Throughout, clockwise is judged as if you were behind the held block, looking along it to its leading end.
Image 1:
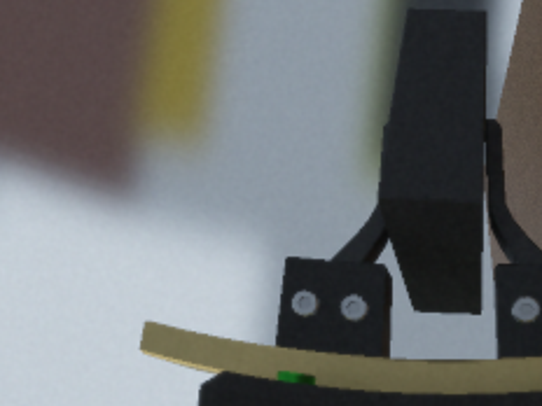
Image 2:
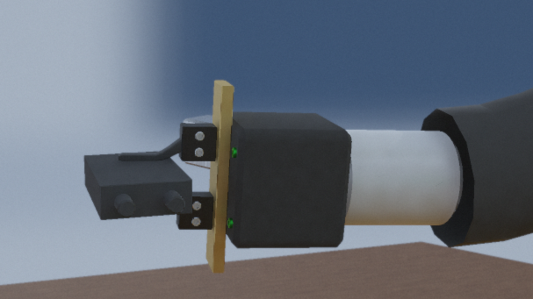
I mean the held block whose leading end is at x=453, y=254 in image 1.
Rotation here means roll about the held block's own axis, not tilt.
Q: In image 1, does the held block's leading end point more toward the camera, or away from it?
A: away
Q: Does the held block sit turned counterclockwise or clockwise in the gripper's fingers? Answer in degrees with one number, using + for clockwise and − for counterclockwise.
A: +3
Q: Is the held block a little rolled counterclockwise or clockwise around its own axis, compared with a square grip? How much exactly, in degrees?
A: clockwise, 3°
